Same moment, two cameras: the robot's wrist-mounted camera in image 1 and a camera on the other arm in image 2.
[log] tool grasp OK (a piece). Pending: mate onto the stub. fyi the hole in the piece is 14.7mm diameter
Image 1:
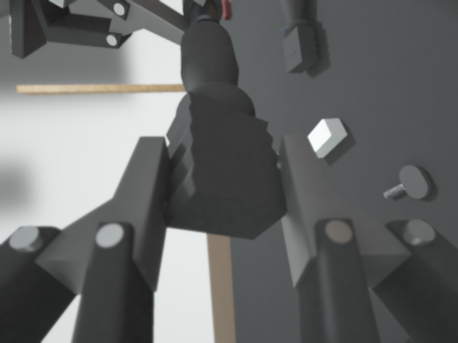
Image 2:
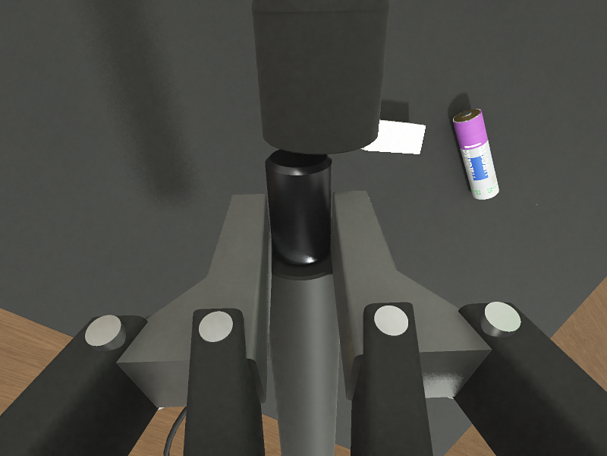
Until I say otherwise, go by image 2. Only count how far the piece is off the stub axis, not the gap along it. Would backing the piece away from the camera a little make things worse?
Yes

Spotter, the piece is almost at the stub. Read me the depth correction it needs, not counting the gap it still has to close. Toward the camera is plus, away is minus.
+2.4 mm

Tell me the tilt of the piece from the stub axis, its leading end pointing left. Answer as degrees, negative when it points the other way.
0.0
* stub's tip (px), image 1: [205, 32]
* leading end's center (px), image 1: [206, 47]
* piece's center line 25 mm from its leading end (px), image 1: [210, 79]
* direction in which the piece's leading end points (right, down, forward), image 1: [-0.12, -0.78, 0.62]
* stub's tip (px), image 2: [298, 156]
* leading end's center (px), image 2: [320, 133]
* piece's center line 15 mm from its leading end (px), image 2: [320, 51]
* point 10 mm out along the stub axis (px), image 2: [296, 105]
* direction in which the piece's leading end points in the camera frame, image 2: [0.02, 0.84, 0.54]
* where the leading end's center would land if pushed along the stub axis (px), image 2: [319, 151]
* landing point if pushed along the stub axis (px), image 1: [206, 43]

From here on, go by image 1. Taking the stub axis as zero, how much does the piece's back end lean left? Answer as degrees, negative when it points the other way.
0.0
